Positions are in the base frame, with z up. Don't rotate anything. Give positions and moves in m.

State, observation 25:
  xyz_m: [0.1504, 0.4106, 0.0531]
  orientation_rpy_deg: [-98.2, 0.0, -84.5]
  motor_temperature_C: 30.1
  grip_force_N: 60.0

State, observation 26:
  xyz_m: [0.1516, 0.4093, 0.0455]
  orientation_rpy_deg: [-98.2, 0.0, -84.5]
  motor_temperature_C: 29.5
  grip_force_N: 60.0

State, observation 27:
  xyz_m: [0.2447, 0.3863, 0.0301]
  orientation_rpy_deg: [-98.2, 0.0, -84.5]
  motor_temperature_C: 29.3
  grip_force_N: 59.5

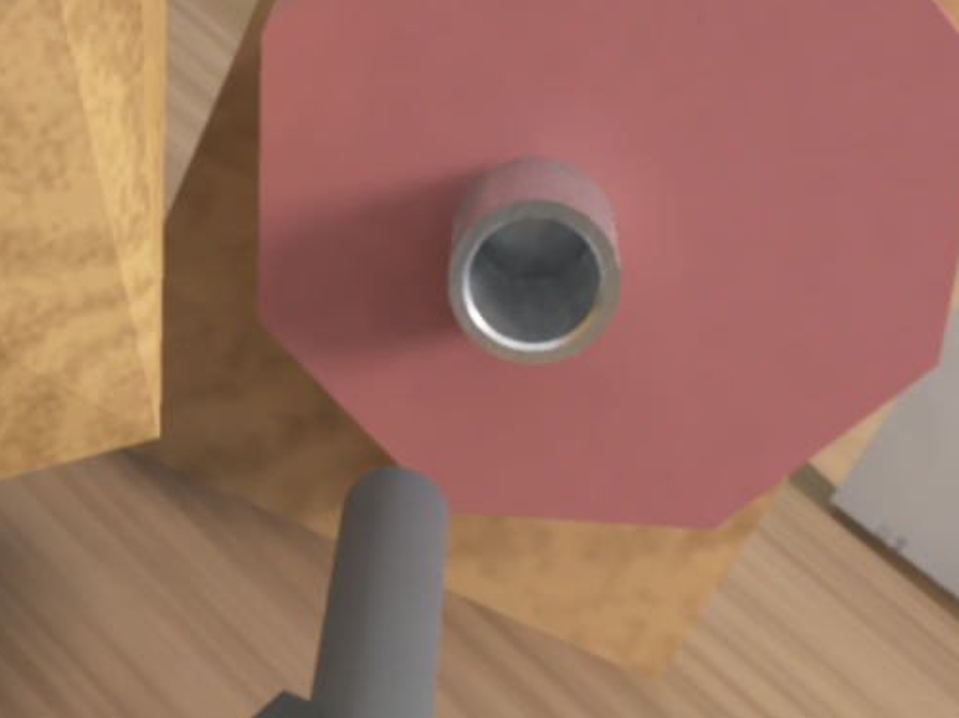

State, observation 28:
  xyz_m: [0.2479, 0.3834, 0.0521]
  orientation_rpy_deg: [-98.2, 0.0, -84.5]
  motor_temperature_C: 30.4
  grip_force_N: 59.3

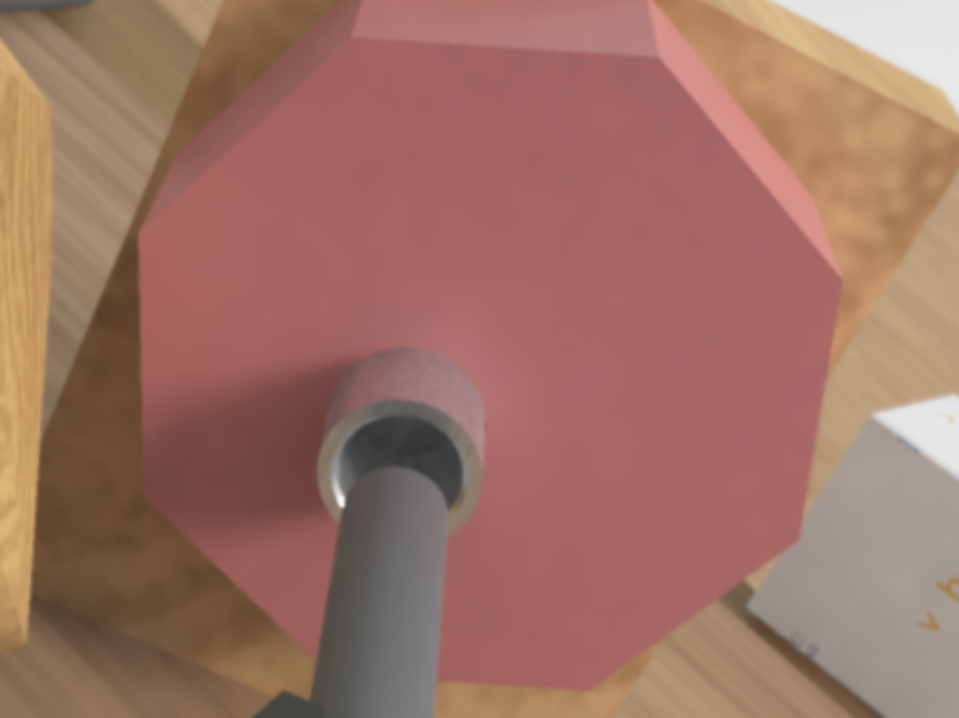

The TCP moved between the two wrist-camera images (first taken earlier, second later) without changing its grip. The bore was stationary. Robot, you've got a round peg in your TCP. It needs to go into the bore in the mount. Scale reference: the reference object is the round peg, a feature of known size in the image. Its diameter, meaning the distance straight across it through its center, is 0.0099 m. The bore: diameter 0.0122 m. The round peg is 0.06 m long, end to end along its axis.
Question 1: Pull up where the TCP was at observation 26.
[0.1516, 0.4093, 0.0455]
